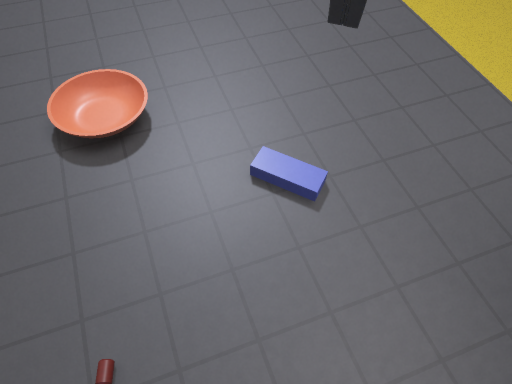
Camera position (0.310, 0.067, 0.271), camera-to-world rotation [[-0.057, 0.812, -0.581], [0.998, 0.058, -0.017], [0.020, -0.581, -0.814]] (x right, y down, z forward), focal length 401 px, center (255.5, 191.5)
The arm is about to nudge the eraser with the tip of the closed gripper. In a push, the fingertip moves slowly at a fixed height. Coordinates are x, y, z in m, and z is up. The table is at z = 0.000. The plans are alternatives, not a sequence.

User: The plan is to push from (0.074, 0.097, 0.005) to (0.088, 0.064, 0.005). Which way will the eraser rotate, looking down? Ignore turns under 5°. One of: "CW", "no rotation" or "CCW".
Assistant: CCW

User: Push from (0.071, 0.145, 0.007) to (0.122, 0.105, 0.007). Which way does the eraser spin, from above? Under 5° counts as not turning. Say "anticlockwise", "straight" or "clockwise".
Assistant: clockwise

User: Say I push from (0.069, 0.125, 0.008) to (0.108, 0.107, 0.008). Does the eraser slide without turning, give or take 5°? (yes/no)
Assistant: no

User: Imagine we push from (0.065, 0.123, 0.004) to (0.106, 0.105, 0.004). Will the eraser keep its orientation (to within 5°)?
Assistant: No
